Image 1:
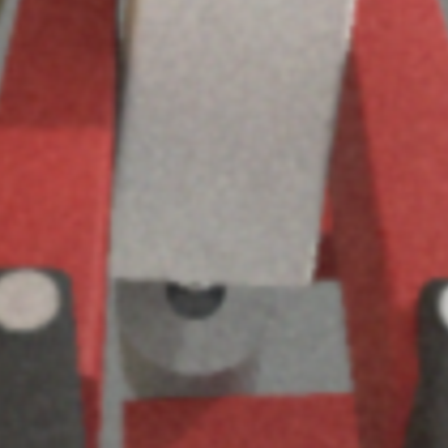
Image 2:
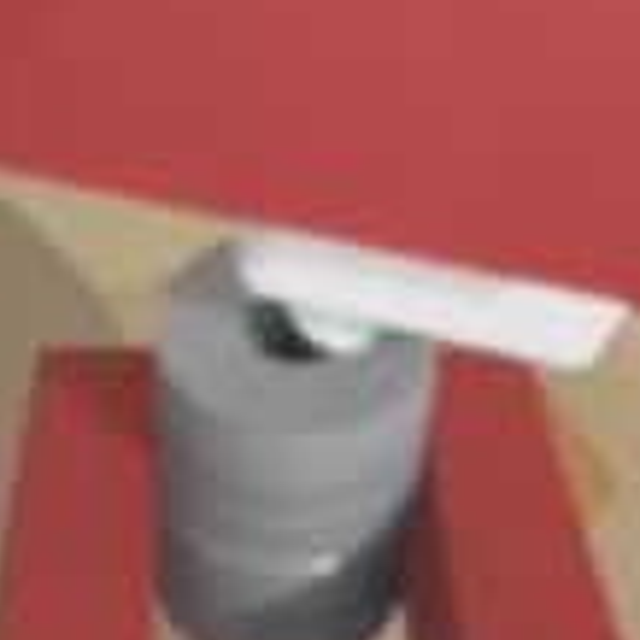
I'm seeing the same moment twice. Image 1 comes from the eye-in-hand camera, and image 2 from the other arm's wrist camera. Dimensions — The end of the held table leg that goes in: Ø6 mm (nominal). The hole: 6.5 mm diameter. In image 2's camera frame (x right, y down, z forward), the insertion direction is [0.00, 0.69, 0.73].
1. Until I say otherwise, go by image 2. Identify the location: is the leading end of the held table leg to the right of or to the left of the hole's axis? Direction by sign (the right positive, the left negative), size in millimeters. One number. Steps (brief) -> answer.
Tip at (331, 312), hole at (295, 325)
Gap along the axis ≈ 1.1 mm
Pushed straight in, it lands at (330, 324)
Its miss has a component of 35.1 px to the right
Scale that way ≈ 16.4 px/mm
Offset = 35.1 / 16.4 = 2.1 mm
Final answer: +2.1
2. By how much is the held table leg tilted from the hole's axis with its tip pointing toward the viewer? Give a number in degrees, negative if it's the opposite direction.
-3
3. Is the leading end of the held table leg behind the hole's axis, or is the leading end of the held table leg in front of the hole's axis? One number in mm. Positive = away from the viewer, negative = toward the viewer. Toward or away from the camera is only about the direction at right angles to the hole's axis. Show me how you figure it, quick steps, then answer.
Image 2: tip at (331, 312), hole at (295, 325)
Image 1: tip at (195, 266), hole at (195, 290)
Let g be the gap along the axis, d the offset away from image 2's camera, and s the offset to the right in image 2
s ≈ 2.1 mm
In image 2 it looks 0.9 mm out along the axis: 0.7 g + 0.72 d - 0.01 s = 0.9
In image 1 it looks -0.1 mm across the axis (right is positive): -1.0 d + 0.06 s = -0.1
Solving: g = 1.1 mm, d = 0.2 mm
Final answer: +0.2
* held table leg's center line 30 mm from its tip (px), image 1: (223, 69)
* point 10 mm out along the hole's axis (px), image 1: (196, 259)
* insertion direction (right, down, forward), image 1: [0.00, 0.56, 0.83]
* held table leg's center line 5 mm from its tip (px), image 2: (364, 260)
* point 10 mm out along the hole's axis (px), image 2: (303, 204)
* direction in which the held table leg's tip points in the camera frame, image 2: [-0.32, 0.59, 0.74]
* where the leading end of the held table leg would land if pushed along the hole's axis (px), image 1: (195, 270)
